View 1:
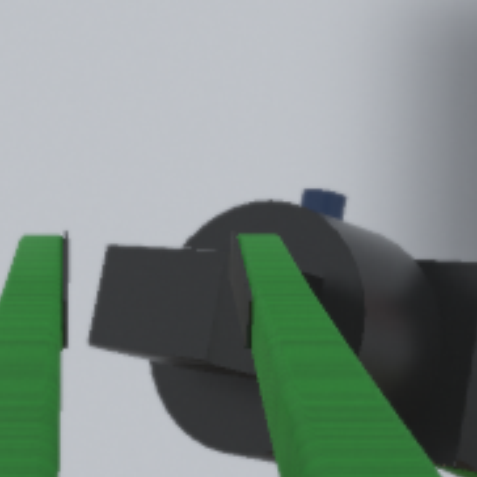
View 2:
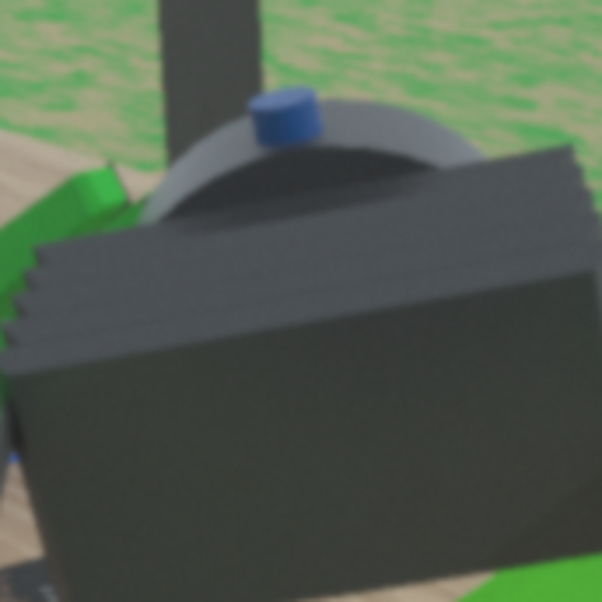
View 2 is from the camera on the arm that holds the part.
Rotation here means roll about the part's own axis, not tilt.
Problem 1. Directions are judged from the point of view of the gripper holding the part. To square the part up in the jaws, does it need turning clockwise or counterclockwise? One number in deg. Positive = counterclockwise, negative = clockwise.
-12
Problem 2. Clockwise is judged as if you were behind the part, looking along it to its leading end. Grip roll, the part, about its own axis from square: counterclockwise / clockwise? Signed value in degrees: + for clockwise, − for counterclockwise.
-12
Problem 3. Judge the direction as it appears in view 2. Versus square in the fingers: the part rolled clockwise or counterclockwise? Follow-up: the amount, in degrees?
Counterclockwise, 12°
